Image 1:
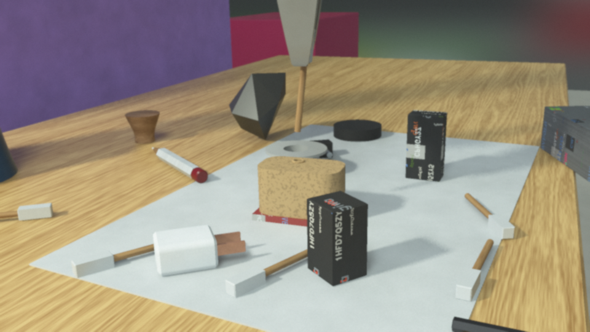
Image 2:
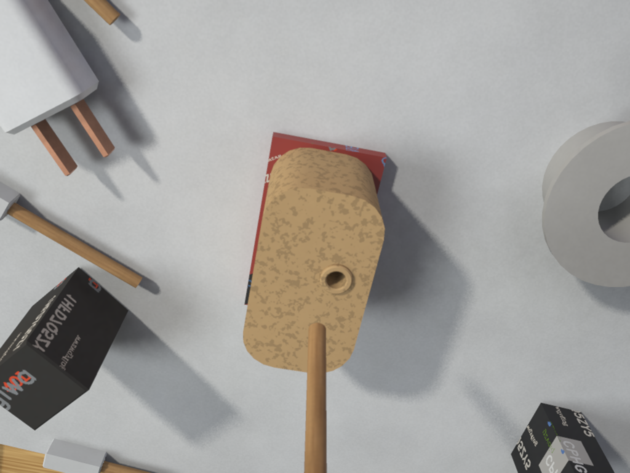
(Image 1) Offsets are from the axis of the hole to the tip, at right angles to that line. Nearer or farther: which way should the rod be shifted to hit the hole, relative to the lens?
Farther
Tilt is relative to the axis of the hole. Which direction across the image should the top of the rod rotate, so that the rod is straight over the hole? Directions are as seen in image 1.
Left
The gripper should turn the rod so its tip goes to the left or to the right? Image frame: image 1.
So the tip goes to the right.
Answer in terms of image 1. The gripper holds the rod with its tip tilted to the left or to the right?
The tip is tilted to the left.
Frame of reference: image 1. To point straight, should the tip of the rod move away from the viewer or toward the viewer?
toward
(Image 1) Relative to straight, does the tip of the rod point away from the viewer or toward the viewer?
away
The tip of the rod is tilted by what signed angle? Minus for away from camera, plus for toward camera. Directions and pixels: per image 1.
-2°
